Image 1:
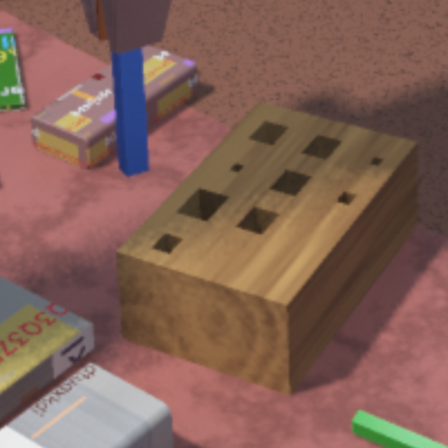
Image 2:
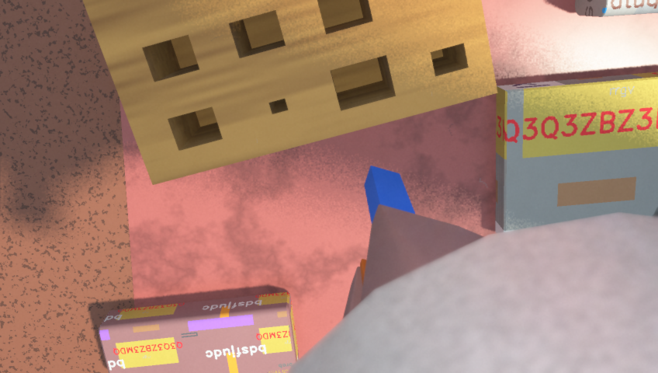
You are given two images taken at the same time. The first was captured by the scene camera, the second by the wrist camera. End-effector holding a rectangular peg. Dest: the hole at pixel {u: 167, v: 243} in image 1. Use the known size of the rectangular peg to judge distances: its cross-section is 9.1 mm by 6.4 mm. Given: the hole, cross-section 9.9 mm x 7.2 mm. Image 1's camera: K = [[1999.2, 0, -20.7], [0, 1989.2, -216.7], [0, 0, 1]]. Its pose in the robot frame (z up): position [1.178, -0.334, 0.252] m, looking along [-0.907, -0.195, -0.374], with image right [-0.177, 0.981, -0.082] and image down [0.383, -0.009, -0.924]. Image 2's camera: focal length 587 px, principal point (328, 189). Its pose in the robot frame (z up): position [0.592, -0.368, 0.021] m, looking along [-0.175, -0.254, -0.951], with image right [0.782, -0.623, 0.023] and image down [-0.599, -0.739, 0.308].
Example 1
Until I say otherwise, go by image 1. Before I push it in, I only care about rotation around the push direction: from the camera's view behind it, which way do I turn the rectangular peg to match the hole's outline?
Counterclockwise
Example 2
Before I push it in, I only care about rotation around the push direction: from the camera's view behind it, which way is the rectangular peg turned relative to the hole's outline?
Clockwise
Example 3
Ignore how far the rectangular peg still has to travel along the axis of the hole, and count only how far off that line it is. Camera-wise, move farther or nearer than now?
Nearer
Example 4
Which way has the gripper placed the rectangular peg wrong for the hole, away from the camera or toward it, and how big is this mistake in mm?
Away from the camera, 38.1 mm.
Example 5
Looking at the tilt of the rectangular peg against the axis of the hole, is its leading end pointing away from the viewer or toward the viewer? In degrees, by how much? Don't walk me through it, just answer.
Toward, 2°
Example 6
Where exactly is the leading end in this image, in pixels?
(134, 170)
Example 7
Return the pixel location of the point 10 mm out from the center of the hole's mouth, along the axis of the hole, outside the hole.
(165, 218)
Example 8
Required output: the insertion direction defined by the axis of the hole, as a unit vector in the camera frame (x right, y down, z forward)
[0.08, 0.92, 0.37]
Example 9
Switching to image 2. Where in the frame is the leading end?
(381, 178)
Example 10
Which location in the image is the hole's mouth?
(449, 59)
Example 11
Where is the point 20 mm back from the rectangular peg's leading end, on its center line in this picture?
(388, 201)
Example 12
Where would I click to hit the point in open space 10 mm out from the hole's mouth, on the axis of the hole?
(457, 63)
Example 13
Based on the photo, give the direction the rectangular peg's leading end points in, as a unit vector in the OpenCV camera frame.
[0.00, -0.33, 0.95]
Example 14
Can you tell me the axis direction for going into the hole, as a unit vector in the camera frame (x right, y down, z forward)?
[-0.02, -0.31, 0.95]
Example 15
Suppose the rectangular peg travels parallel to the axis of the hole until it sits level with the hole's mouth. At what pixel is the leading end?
(380, 174)
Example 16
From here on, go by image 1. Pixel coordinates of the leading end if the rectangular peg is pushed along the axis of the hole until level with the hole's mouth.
(134, 181)
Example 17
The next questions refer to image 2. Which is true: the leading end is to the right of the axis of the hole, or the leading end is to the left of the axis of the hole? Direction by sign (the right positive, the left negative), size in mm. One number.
-19.2
